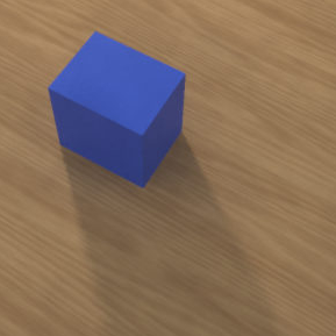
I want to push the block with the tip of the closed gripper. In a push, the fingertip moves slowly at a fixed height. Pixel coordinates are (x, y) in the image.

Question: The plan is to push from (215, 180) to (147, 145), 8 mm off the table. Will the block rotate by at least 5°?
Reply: No.
